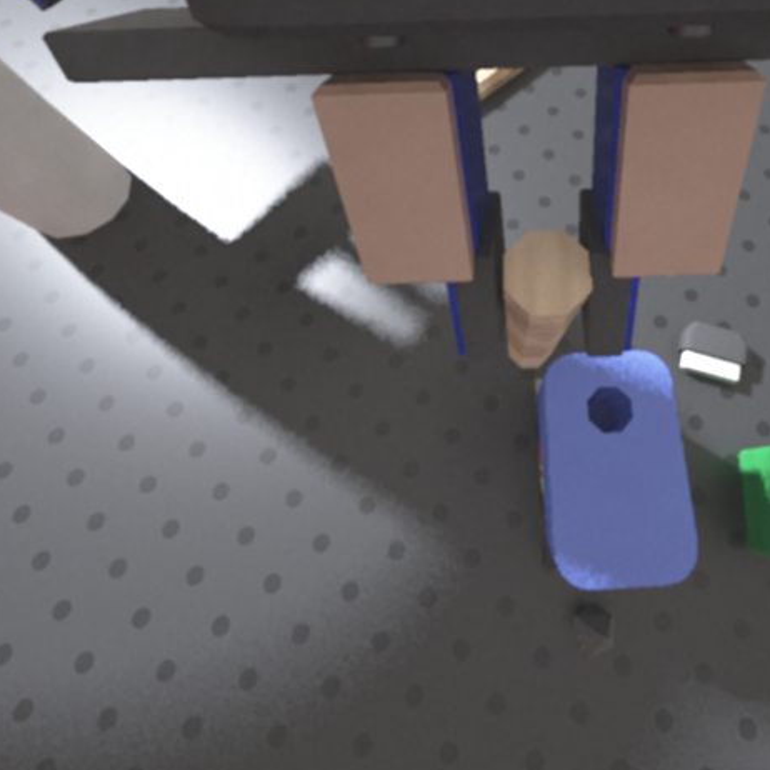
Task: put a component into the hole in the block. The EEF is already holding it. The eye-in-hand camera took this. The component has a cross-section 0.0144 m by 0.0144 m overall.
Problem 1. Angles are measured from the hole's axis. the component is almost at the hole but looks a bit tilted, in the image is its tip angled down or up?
its tip is angled up.

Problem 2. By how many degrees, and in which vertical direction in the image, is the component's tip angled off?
7.5° up

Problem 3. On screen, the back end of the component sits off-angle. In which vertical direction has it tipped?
Down

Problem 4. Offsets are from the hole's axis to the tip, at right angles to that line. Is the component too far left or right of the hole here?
left

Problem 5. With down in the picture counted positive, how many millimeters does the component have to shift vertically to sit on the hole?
20.2 mm
